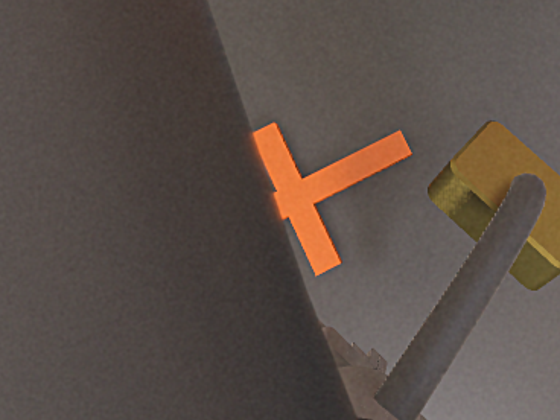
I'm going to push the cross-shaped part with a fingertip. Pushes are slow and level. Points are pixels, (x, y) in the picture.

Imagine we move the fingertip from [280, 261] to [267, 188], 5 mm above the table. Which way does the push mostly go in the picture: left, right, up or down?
up

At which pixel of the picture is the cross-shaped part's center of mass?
[296, 197]

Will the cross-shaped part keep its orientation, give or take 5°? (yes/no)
no
